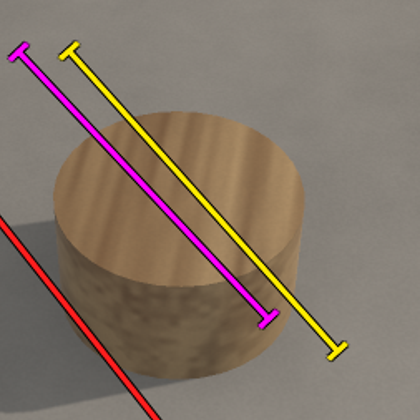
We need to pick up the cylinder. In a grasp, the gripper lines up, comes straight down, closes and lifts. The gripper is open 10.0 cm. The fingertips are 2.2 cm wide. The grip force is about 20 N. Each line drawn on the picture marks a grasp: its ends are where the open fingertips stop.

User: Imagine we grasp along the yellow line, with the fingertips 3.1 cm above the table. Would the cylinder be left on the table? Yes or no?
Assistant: Yes
